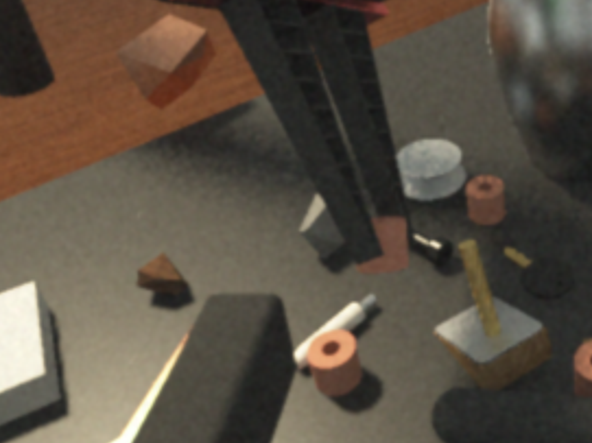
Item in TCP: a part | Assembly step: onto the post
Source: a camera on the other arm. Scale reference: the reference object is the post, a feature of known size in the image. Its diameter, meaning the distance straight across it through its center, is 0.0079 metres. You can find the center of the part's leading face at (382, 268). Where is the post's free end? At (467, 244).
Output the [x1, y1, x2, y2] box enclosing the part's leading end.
[356, 262, 408, 273]
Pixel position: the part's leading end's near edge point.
(383, 273)
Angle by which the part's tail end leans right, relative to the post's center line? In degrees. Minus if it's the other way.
14
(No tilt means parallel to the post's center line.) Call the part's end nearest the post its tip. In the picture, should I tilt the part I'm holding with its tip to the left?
No
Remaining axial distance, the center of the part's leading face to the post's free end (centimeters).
0.86 cm
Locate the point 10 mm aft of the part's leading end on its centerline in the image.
(381, 244)
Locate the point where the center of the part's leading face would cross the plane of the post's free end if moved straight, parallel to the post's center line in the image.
(388, 286)
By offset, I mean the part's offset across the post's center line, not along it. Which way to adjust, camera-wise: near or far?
Far.
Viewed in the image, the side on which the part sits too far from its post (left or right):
Left
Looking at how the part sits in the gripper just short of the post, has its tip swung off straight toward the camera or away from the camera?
Its tip has swung 12° toward the camera.
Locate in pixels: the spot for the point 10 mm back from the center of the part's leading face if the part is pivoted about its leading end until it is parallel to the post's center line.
(375, 246)
